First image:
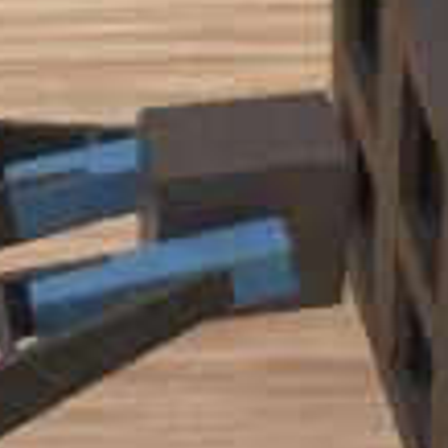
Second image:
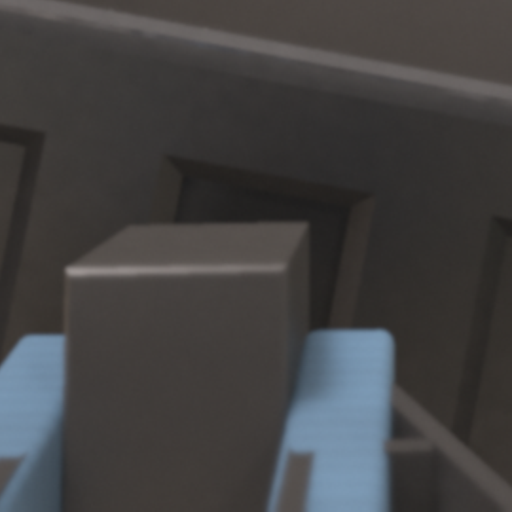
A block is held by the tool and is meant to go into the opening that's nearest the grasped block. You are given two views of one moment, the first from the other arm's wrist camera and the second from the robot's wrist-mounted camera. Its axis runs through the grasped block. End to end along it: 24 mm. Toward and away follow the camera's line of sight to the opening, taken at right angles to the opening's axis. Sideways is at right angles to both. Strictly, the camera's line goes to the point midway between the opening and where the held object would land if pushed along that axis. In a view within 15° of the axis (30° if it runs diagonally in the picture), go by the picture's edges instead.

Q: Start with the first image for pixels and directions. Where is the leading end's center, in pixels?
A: (334, 198)

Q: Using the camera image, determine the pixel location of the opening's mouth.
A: (420, 184)

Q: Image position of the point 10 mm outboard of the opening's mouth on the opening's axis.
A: (344, 198)

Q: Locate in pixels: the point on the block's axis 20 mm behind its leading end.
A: (181, 214)

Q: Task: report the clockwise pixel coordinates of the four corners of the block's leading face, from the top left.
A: (325, 89), (353, 158), (343, 305), (316, 234)

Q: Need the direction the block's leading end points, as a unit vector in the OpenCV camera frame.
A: [0.98, -0.09, 0.19]

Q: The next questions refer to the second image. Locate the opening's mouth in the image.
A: (238, 331)

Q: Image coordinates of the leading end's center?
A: (219, 371)

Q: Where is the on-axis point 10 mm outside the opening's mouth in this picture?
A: (225, 366)

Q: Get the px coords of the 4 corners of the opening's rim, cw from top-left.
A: (179, 179), (350, 211), (298, 484), (125, 452)

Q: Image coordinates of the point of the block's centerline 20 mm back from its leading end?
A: (183, 435)

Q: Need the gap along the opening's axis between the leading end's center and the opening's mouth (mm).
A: 11.3 mm

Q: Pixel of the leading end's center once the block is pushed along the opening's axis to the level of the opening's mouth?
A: (234, 331)

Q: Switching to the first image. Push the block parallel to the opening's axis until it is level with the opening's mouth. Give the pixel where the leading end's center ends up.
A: (419, 182)

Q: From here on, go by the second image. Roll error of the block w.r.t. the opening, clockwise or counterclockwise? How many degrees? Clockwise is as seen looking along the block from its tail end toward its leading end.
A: Counterclockwise, 11°

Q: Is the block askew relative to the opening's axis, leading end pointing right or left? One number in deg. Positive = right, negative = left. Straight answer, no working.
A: 2

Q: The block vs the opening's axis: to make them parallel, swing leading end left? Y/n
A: Yes

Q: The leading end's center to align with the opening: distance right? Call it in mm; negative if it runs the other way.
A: 0.4

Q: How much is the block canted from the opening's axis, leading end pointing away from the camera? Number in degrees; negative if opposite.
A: 5

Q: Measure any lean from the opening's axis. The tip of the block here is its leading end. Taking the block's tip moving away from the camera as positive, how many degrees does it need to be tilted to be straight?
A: -5°
